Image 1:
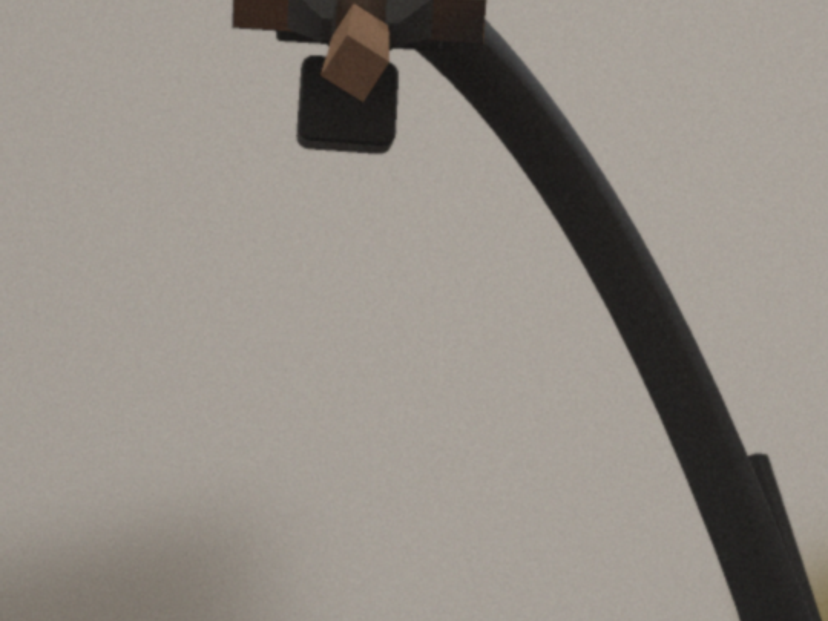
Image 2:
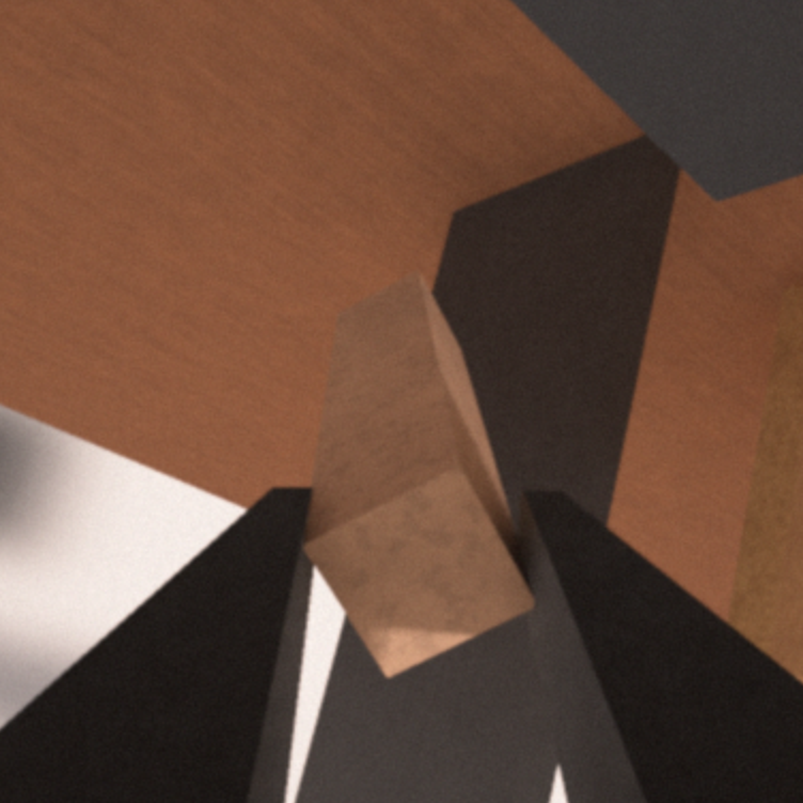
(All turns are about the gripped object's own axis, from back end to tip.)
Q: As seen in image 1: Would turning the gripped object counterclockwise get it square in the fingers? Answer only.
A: yes

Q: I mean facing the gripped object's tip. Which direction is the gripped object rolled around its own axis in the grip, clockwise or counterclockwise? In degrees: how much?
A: 30° clockwise

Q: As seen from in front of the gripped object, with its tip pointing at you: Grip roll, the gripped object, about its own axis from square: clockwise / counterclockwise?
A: clockwise

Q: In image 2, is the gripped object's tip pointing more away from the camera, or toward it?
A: away

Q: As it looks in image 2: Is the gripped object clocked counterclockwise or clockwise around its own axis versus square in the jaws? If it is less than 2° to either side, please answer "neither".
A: counterclockwise
